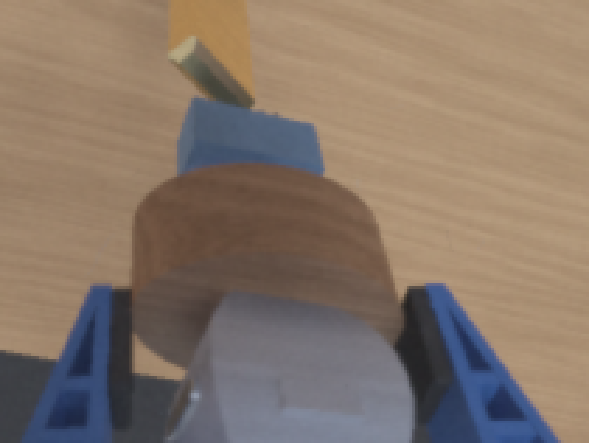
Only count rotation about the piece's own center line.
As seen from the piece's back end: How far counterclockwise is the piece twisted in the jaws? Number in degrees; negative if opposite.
-14.3
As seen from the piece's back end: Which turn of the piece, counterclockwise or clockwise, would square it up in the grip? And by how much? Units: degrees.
Counterclockwise, 14.3 degrees
